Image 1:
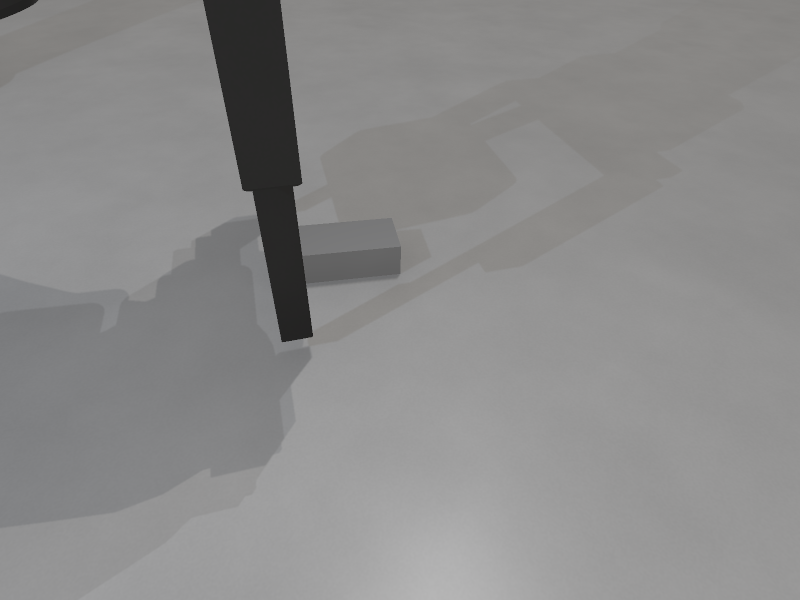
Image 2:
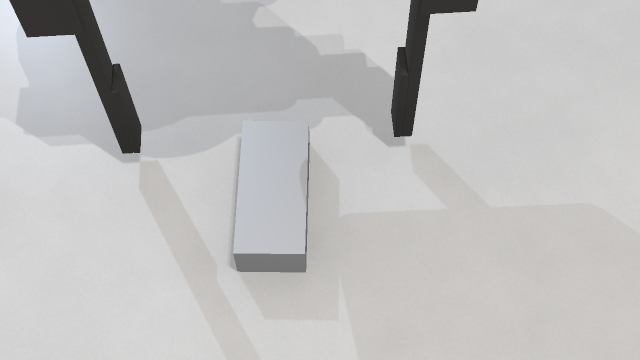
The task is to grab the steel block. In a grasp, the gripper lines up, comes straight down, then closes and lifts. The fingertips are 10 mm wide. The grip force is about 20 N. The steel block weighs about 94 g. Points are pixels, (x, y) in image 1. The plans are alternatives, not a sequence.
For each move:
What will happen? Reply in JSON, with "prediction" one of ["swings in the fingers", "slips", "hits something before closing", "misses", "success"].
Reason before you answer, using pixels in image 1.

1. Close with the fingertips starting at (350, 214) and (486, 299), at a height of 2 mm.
Way in: clear.
The fingers overlap it by 11 mm from their tips.
They meet a corner or a slope.
That's too steep for friction to hold.
Answer: {"prediction": "slips"}

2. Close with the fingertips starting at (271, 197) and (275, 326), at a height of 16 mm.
Way in: clear.
Between the pads: nothing. They close 2 mm short of it.
Answer: {"prediction": "misses"}

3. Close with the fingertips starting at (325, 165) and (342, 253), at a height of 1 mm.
Way in: a finger hits the steel block at (353, 230).
Answer: {"prediction": "hits something before closing"}

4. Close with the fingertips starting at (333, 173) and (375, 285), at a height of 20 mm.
Way in: clear.
Between the pads: nothing. They close 7 mm short of it.
Answer: {"prediction": "misses"}

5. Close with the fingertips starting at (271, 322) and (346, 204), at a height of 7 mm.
Way in: clear.
The fingers overlap it by 7 mm from their tips.
Width at the pads: 26 mm
Once gripped, the pads press on it about 5° from head-on.
Weight: about 94 g
Center of mass: (340, 250), 9 mm horizontally from the middle of where it's gripped
The pads can hold that.
Answer: {"prediction": "success"}

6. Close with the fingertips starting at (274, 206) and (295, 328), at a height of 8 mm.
Way in: clear.
The fingers overlap it by 6 mm from their tips.
Width at the pads: 19 mm
Once gripped, the pads press on it head-on.
Weight: about 94 g
Center of mass: (340, 250), 21 mm horizontally from the middle of where it's gripped
The pads can hold that.
Answer: {"prediction": "success"}

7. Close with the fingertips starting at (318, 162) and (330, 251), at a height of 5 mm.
Way in: a finger hits the steel block at (341, 236).
Answer: {"prediction": "hits something before closing"}
